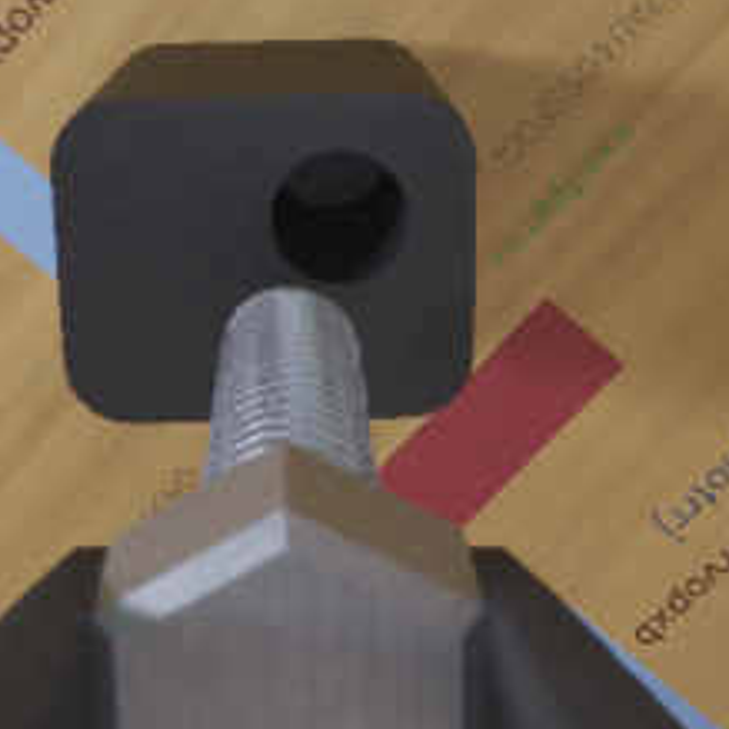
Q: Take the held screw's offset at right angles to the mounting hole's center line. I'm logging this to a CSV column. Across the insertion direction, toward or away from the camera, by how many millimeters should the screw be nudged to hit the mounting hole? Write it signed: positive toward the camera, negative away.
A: 12.0

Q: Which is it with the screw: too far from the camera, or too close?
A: Too far from the camera, 12.0 mm.

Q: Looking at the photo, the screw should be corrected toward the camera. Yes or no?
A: Yes

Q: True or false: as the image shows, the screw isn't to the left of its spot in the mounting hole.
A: False
